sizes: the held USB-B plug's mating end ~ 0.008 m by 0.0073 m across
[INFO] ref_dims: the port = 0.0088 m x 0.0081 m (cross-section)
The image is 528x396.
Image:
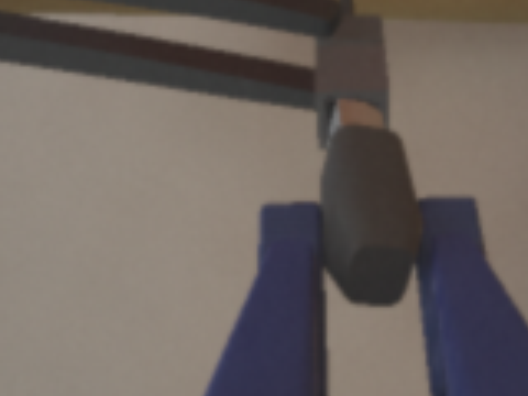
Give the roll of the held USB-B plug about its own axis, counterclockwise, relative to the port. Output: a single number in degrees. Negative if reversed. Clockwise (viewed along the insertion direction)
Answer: -14
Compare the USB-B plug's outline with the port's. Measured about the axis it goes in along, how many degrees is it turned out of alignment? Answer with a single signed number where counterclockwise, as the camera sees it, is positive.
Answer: -14 degrees
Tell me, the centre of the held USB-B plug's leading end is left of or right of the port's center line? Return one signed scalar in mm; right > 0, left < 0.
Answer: 0.2
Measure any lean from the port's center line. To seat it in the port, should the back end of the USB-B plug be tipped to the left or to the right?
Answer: left
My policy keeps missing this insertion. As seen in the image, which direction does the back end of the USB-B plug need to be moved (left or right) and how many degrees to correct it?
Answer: Left, 3 degrees
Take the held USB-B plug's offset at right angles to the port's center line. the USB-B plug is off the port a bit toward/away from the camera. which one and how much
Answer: toward, 4.5 mm
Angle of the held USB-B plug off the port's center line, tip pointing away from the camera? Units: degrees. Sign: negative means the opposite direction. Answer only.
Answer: 12
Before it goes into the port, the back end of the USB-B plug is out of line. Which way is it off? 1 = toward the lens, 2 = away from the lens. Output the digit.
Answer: 1
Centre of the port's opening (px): [352, 120]
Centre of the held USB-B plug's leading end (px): [354, 123]
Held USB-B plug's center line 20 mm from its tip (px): [365, 195]
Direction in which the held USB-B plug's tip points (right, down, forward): [-0.12, -0.57, 0.81]
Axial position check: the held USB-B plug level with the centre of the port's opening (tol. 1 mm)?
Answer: No
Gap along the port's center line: 5.8 mm
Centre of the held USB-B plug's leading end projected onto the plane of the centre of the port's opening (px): [353, 100]
